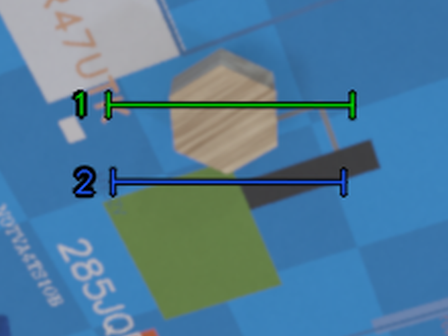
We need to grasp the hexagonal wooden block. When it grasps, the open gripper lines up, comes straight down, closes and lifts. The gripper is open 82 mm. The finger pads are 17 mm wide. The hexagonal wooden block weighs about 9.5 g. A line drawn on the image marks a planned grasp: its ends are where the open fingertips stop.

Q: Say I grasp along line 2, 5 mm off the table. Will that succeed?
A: No
